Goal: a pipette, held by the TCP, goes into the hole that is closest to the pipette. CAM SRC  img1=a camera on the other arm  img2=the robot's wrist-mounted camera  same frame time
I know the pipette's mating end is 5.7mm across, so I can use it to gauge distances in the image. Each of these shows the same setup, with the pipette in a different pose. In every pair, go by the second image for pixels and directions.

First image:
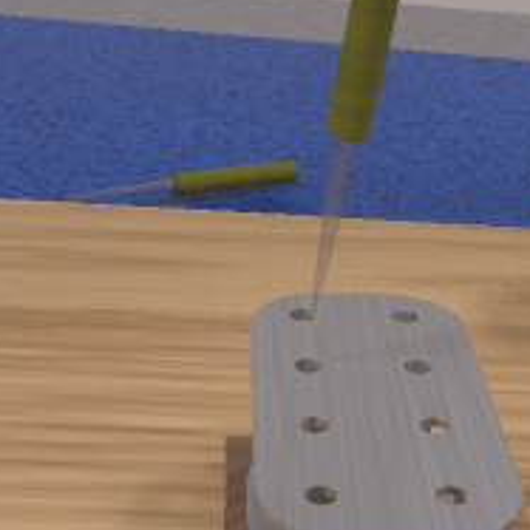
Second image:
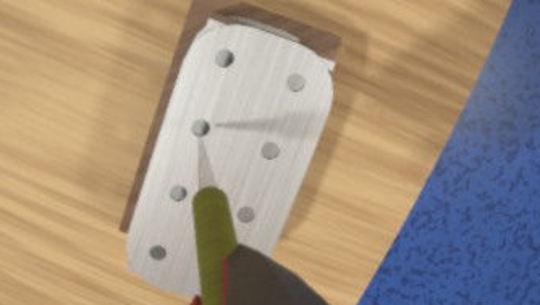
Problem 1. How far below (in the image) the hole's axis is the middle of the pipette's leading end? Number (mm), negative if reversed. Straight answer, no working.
0.1

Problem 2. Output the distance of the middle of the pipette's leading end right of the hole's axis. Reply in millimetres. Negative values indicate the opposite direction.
0.2

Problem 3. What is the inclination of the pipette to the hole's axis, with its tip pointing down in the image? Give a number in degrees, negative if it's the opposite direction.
-6
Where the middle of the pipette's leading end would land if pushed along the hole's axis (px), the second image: [201, 128]
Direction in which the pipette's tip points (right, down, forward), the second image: [-0.10, -0.30, 0.95]

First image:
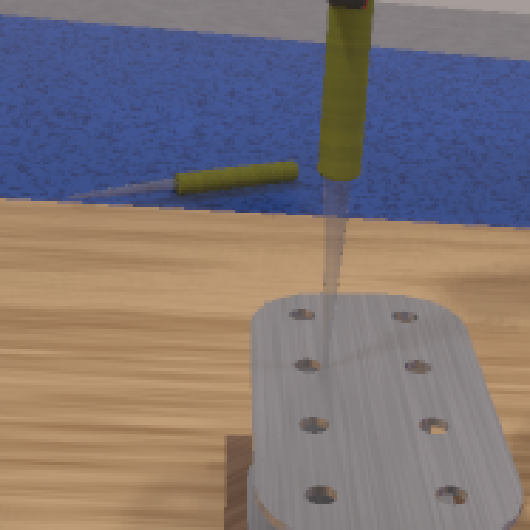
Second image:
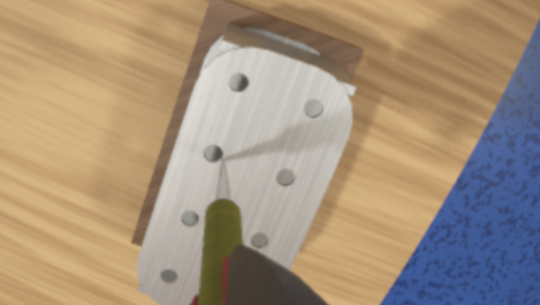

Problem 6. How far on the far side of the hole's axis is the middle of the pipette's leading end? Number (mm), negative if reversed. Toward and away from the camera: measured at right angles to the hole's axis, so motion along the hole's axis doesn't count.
1.6

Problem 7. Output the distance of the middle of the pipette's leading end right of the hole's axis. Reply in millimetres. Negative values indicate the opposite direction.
3.5

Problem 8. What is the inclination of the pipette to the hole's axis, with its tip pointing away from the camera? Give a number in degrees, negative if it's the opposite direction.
3
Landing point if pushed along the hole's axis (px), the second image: [223, 159]
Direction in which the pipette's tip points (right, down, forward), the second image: [0.00, -0.21, 0.98]

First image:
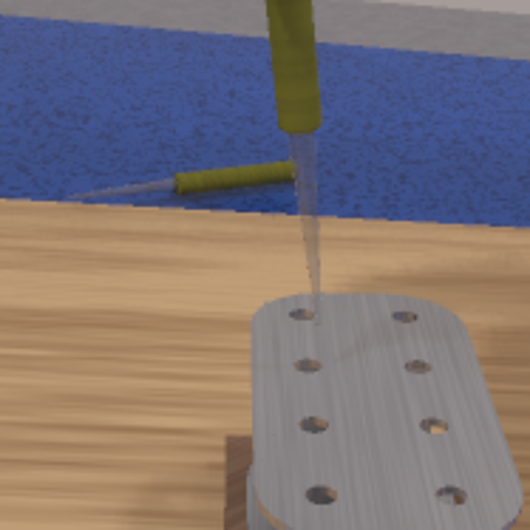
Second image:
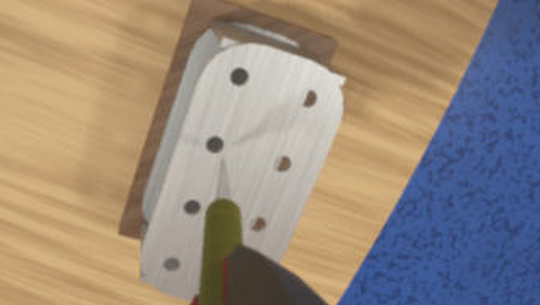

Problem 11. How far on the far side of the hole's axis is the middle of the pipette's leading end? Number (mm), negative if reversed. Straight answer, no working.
1.6

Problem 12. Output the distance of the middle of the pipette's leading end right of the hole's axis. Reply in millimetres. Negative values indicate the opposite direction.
1.4

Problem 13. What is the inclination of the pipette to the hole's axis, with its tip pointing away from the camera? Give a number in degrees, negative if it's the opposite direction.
6
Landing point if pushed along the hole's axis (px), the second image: [220, 148]
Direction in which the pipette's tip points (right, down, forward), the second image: [0.00, -0.21, 0.98]

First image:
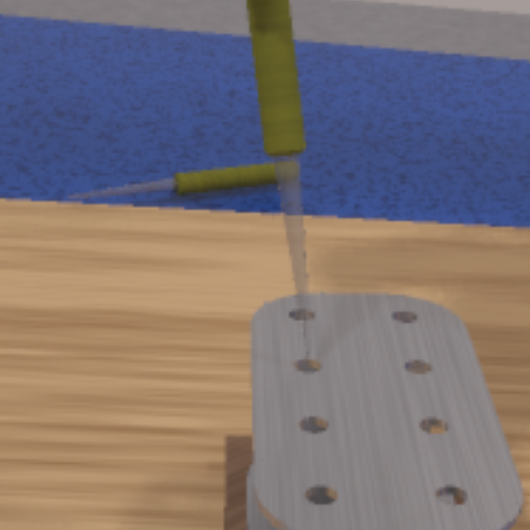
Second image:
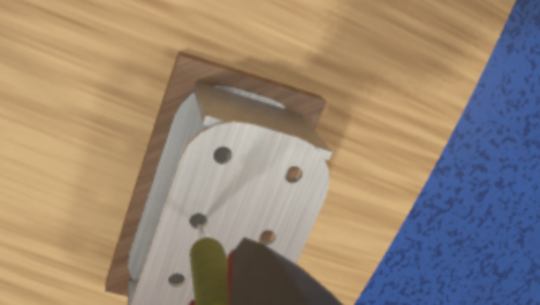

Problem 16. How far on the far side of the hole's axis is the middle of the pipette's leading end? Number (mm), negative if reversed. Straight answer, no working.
0.1

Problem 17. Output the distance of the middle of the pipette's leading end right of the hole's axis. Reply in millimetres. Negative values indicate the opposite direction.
0.2

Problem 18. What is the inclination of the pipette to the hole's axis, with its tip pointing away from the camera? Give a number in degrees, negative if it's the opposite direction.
20
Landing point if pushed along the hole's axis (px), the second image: [199, 221]
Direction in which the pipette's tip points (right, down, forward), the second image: [-0.08, 0.05, 1.00]

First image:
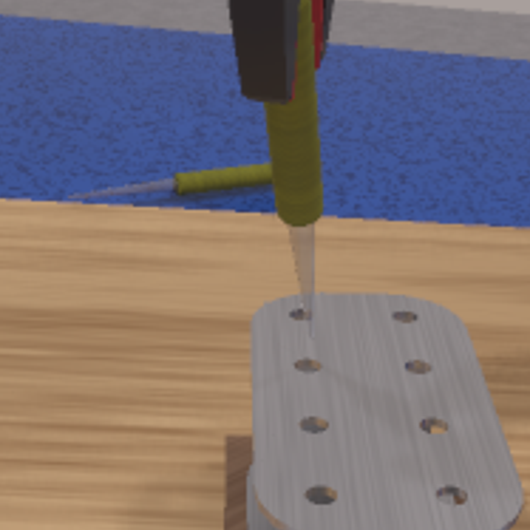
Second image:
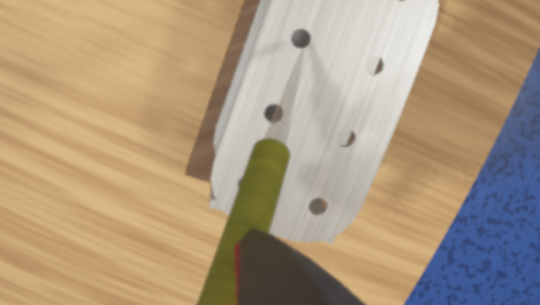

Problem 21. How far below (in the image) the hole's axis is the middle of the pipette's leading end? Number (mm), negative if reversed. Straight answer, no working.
2.6

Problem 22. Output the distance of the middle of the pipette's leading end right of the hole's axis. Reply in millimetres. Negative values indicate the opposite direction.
-0.6

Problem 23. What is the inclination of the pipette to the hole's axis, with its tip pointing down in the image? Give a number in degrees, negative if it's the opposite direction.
-25
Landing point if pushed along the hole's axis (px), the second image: [298, 47]
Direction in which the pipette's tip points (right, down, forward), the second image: [0.27, -0.60, 0.76]

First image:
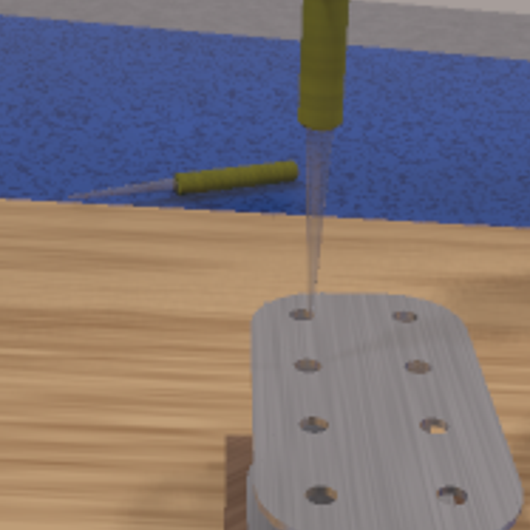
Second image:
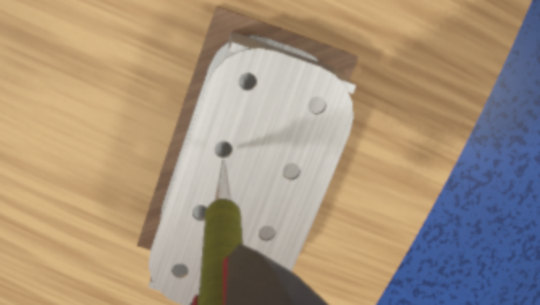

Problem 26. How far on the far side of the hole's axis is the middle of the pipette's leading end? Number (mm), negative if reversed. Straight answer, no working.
0.0

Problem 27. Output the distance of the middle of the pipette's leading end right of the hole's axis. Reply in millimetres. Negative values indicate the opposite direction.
0.0

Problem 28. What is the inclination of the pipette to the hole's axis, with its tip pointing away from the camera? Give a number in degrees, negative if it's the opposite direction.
0
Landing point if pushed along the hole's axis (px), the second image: [223, 149]
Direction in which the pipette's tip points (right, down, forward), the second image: [0.00, -0.21, 0.98]
